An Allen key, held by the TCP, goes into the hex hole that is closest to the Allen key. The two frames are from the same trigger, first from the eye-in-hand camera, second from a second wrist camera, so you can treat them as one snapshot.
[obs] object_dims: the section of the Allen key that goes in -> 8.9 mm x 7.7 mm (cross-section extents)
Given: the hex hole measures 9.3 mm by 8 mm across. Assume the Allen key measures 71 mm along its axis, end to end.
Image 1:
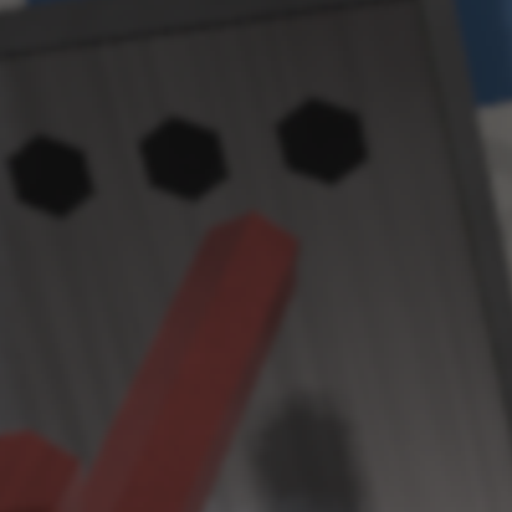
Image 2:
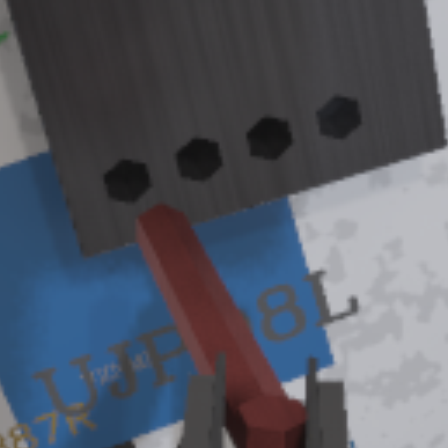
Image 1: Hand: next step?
Tilt the Allen key's tail end 3.1° to the near side, pivoting on its tip. Twist it 14.5° counterclockwise, as seen from its tail end. Shift the Allen key 1 mm right and 2 mm to the near side. Then slide it straight in.
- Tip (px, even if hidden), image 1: (254, 253)
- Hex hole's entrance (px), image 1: (321, 141)
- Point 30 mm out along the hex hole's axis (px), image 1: (253, 295)
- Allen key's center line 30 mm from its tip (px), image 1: (164, 451)
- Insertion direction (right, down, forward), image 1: [0.27, -0.45, 0.85]
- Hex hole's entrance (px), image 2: (127, 181)
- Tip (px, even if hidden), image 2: (160, 226)
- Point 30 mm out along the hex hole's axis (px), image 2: (159, 260)
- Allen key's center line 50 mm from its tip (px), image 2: (238, 377)
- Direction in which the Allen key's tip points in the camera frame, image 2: [-0.28, -0.37, 0.89]
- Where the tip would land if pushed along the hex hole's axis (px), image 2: (138, 174)
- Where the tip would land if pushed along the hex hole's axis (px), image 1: (301, 151)
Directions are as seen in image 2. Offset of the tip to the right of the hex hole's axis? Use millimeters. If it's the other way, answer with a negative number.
2
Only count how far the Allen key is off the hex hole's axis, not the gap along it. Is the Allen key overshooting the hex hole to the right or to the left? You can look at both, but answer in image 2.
right
